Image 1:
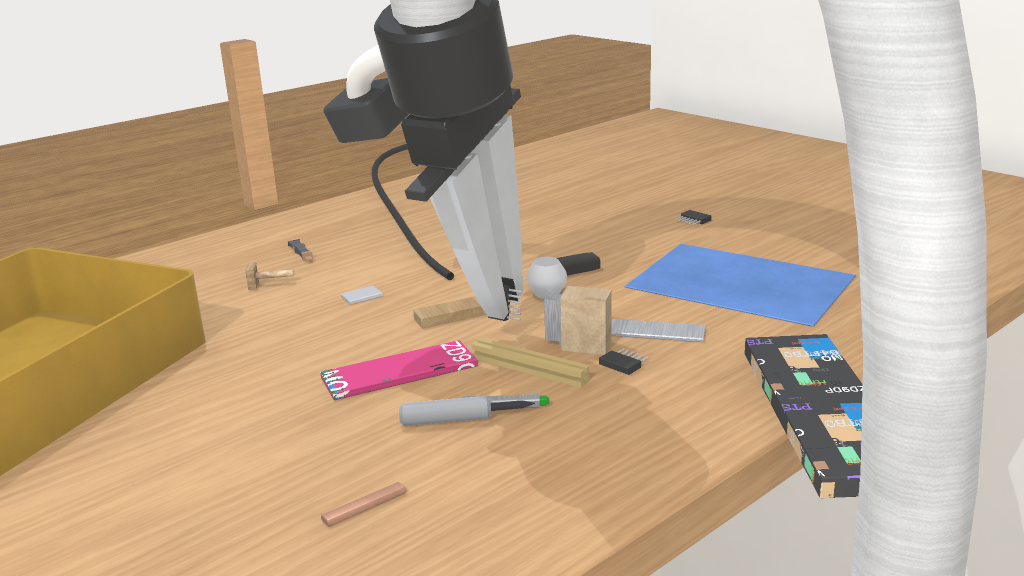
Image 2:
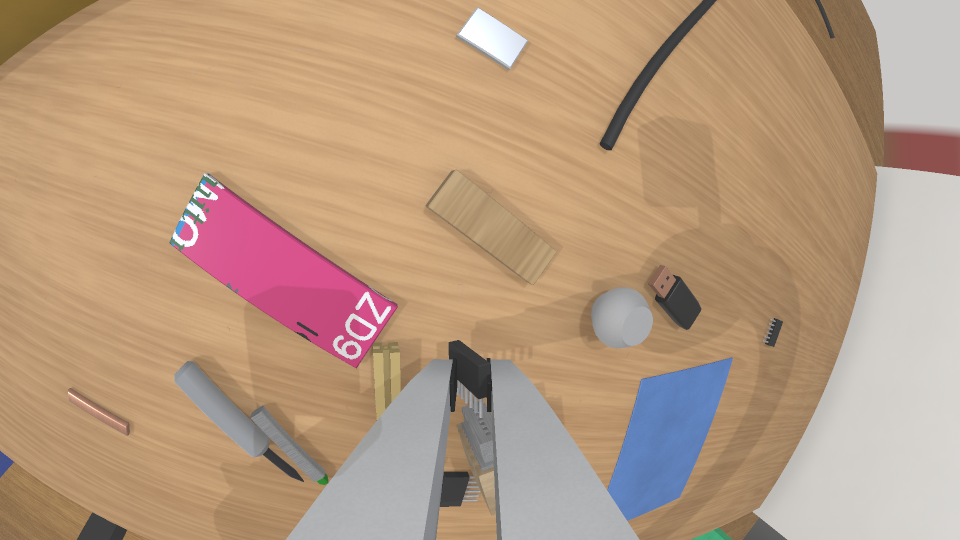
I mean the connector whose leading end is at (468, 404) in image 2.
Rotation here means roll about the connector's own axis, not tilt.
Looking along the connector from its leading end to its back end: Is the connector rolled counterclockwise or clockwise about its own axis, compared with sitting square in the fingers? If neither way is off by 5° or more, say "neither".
clockwise
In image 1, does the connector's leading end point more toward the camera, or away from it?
toward
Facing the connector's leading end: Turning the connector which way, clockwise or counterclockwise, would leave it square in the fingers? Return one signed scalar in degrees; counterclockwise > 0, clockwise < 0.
30
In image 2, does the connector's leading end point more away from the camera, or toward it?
away
